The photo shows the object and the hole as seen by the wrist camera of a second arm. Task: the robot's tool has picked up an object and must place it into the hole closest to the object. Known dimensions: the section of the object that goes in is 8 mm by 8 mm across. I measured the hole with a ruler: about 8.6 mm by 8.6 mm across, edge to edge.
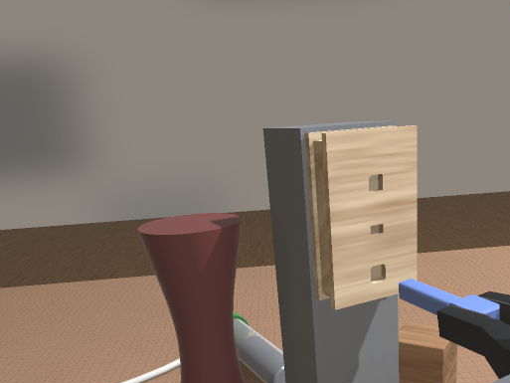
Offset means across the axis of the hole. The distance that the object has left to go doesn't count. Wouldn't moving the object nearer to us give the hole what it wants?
No
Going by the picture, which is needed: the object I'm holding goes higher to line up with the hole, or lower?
higher
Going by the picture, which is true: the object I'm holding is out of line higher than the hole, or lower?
lower
